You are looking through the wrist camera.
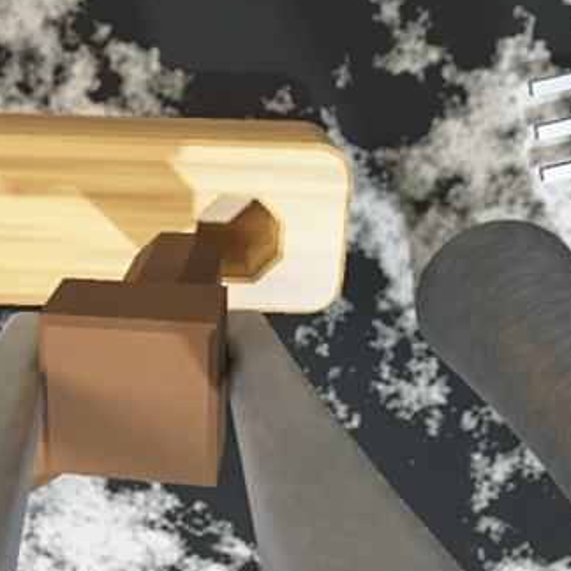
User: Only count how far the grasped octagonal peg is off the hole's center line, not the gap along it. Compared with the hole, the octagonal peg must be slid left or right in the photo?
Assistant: Right
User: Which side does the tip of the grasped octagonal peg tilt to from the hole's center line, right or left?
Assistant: right
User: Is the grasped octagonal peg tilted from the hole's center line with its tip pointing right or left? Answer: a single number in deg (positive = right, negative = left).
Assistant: 9
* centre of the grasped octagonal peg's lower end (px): (178, 273)
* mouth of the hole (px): (237, 239)
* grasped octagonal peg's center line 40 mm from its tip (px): (132, 389)
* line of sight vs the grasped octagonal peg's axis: 22 degrees
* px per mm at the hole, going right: 6.0
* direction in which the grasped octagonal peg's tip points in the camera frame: [0.17, -0.30, 0.94]
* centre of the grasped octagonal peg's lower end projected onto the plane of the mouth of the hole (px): (177, 245)
